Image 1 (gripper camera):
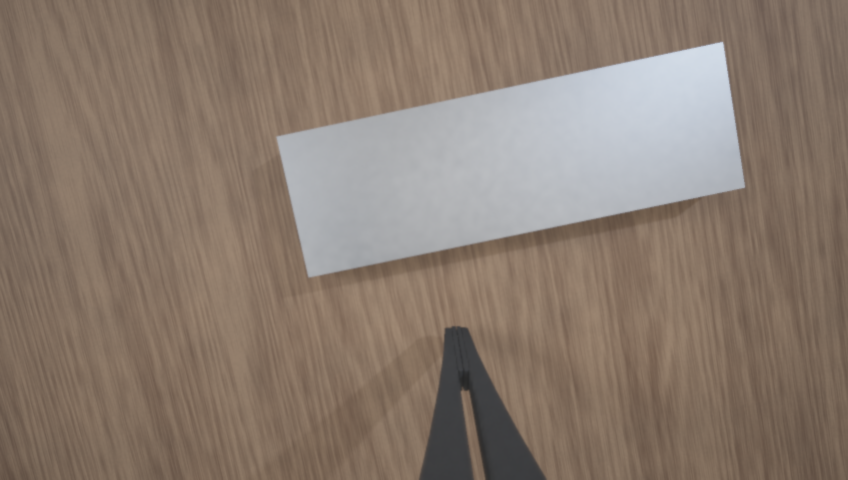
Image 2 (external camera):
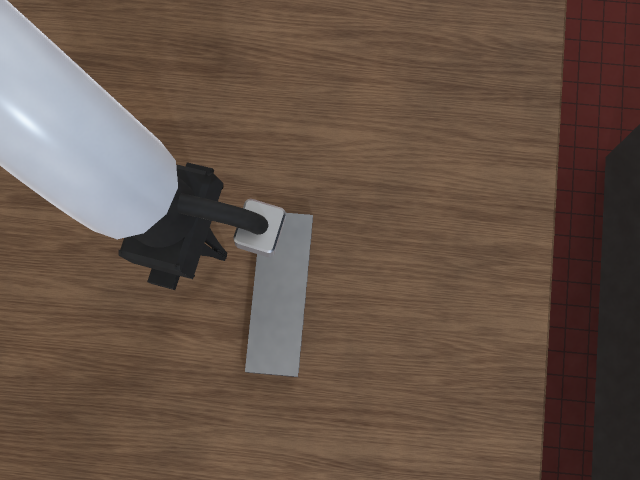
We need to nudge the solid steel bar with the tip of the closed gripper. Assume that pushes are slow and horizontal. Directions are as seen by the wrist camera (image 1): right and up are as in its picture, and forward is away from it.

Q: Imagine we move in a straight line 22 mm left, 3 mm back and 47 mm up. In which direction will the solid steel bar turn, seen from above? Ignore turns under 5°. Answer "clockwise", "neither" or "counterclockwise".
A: clockwise

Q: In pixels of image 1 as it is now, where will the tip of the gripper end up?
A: (388, 189)

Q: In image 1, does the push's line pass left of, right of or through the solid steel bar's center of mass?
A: Left of it

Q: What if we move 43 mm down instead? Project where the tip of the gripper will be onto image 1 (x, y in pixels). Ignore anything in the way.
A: (455, 466)

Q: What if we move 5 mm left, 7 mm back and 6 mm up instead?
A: (441, 321)
